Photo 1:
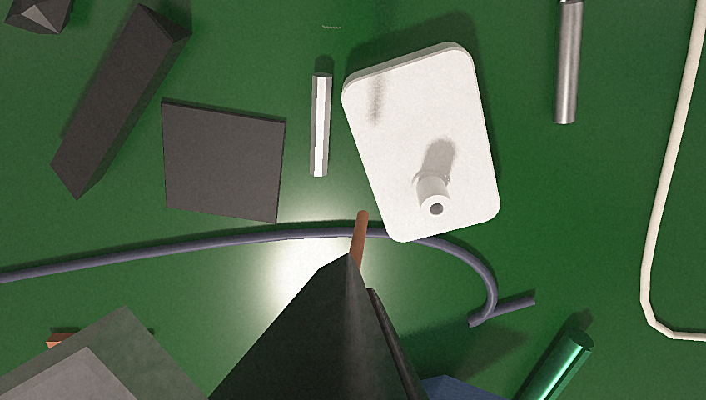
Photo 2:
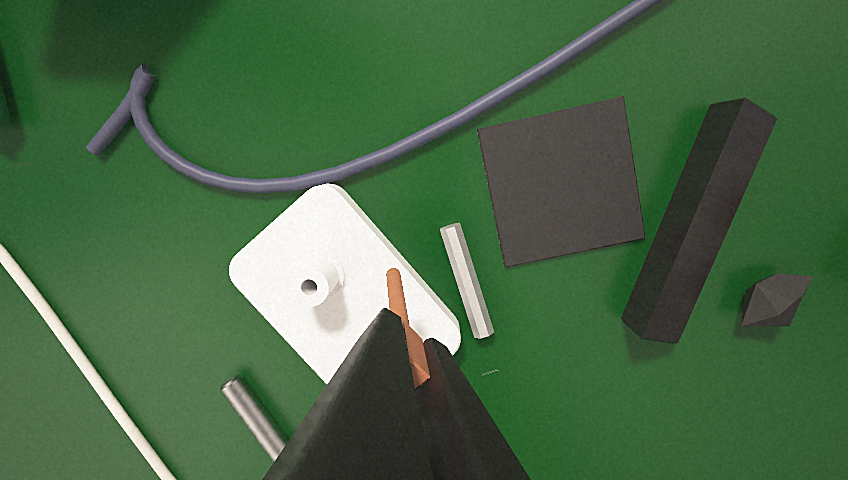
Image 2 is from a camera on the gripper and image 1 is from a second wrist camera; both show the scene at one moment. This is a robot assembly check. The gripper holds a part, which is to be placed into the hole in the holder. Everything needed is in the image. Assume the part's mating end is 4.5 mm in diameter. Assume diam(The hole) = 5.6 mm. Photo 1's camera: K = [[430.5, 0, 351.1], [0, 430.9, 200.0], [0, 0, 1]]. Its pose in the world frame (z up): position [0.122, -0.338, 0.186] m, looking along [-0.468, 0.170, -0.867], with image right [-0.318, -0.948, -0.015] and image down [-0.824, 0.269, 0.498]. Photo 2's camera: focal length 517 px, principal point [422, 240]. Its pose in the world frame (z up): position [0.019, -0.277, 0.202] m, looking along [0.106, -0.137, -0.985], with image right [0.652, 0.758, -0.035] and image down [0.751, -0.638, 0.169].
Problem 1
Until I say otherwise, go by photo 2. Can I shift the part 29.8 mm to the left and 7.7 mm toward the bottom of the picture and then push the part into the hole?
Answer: Not yet. Tilt the part's back end 8 degrees to the left and 5 degrees toward the top of the picture, pivoting on its tip. Then make that move, and push it straight in.
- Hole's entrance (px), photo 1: [436, 209]
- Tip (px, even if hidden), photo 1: [363, 214]
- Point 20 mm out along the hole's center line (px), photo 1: [445, 236]
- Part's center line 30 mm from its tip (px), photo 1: [356, 252]
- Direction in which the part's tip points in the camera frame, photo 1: [0.10, -0.37, 0.92]
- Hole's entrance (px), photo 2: [308, 287]
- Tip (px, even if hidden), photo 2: [393, 273]
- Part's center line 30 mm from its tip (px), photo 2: [398, 311]
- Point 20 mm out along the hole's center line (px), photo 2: [292, 304]
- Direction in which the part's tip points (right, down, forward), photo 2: [-0.10, -0.26, 0.96]
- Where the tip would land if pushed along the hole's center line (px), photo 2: [396, 266]
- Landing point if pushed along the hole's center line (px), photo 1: [362, 200]
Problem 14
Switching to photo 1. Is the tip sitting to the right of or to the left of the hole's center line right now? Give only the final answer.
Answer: Left
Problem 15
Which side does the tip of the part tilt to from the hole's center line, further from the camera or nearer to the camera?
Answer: Further
